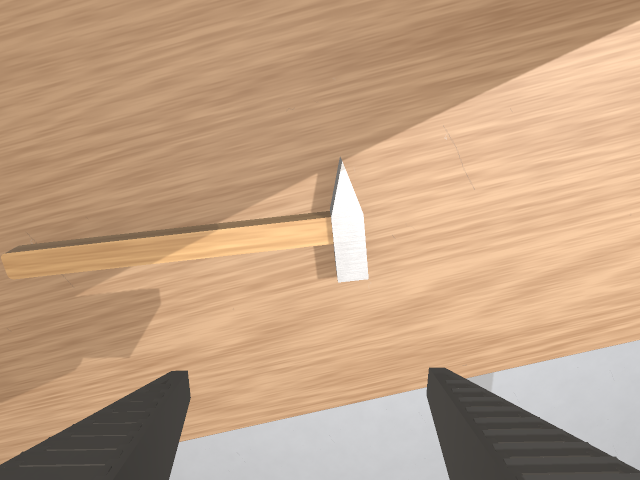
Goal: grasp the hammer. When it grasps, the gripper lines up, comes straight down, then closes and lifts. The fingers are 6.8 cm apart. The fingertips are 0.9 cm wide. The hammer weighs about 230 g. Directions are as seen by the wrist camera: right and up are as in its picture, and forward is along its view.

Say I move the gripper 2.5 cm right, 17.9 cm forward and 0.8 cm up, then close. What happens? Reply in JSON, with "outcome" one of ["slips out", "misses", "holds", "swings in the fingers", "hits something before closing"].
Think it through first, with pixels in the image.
Open fingertips: (303, 288) and (401, 287)
Their height above the table: 0.8 cm
Way in: clear.
Between the pads: nothing. They close 0.5 cm to the side of it.
Answer: {"outcome": "misses"}

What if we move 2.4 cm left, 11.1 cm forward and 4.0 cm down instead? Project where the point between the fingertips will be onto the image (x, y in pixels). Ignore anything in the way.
(269, 391)

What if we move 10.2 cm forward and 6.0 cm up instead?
(314, 202)

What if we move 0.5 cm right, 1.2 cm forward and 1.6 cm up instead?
(327, 319)

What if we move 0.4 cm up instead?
(309, 368)

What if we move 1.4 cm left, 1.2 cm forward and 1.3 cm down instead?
(264, 411)

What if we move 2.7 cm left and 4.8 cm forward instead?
(243, 343)

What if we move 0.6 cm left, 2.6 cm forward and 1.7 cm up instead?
(292, 308)
